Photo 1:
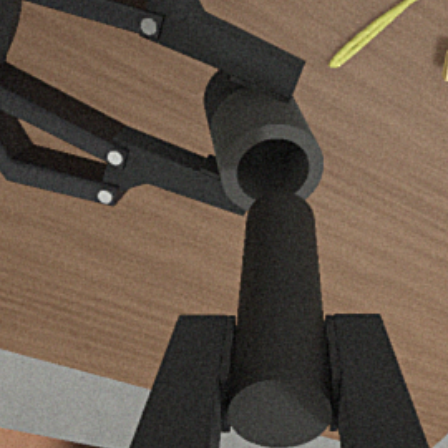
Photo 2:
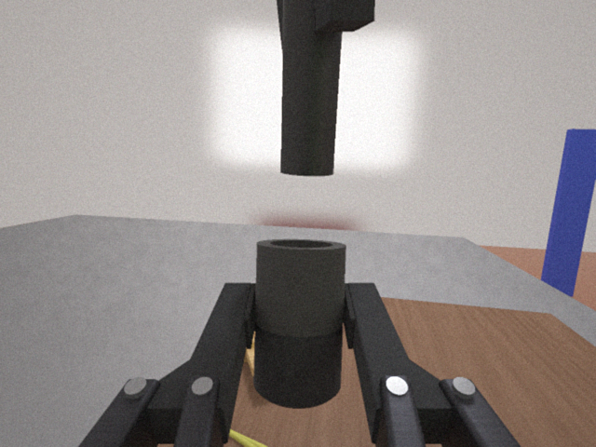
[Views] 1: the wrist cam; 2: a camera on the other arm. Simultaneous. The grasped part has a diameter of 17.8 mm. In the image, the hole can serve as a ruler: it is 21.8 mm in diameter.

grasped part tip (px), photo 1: (280, 221)
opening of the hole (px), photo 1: (273, 171)
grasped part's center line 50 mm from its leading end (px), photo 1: (280, 366)
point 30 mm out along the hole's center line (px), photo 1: (296, 233)
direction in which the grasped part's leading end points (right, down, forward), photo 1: [-0.03, -0.53, 0.84]
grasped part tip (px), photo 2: (306, 172)
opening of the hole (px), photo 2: (301, 243)
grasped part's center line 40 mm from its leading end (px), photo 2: (312, 38)
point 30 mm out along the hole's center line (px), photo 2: (304, 155)
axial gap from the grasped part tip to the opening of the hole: 24 mm
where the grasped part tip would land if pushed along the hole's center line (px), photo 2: (304, 244)
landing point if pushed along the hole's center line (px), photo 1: (263, 172)
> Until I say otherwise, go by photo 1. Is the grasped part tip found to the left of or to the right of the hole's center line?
left
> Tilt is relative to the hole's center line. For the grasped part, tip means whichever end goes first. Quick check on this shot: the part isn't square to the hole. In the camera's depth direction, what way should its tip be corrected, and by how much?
Toward the camera, 8°
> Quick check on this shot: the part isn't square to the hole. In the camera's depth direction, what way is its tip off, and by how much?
Away from the camera, 8°
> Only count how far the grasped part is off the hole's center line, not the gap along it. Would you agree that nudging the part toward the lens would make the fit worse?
Yes
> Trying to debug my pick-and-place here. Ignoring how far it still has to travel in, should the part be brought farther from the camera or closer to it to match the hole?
Farther
